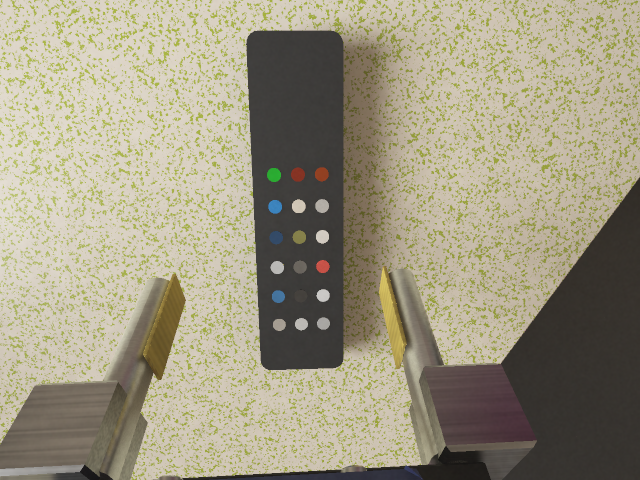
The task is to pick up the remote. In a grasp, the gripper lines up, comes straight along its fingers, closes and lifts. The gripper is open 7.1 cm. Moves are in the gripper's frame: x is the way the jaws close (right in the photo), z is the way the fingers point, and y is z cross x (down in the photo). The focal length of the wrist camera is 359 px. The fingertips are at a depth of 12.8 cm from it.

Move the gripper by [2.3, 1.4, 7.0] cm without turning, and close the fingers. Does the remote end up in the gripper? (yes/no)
no

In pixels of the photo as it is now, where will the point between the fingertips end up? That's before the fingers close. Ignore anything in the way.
[331, 202]

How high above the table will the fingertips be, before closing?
1.1 cm
